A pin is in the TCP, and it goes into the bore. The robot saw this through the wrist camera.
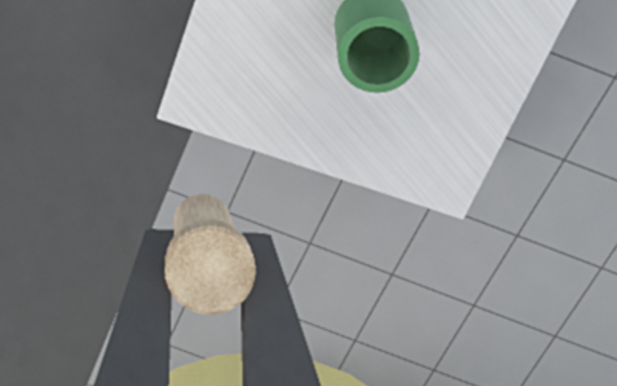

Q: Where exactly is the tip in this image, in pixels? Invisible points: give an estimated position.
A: (202, 222)
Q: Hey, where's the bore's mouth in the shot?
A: (378, 55)
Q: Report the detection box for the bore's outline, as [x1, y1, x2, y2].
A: [346, 26, 410, 84]
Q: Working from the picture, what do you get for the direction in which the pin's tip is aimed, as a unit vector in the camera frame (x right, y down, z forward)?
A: [0.01, -0.07, 1.00]
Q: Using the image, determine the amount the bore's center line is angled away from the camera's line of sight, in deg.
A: 20.9
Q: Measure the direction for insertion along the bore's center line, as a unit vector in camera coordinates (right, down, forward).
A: [0.12, -0.41, 0.90]
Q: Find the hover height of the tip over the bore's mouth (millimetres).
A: 10
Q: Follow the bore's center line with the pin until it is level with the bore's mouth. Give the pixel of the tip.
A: (207, 195)
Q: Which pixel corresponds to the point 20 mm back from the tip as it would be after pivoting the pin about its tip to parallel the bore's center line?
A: (190, 290)
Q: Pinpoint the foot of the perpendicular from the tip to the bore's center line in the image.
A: (383, 77)
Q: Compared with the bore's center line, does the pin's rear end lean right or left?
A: right
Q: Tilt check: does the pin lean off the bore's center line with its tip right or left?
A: left
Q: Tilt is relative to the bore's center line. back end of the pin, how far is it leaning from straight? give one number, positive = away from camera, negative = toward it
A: -20.5°
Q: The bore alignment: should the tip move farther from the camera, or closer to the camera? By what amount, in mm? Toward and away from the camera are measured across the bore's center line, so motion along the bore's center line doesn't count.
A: 27 mm closer
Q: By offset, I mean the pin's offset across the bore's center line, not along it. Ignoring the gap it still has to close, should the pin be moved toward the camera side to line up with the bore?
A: Yes
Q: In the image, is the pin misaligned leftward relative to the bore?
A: Yes
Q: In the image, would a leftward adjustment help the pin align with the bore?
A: No
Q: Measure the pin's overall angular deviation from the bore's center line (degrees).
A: 21.6
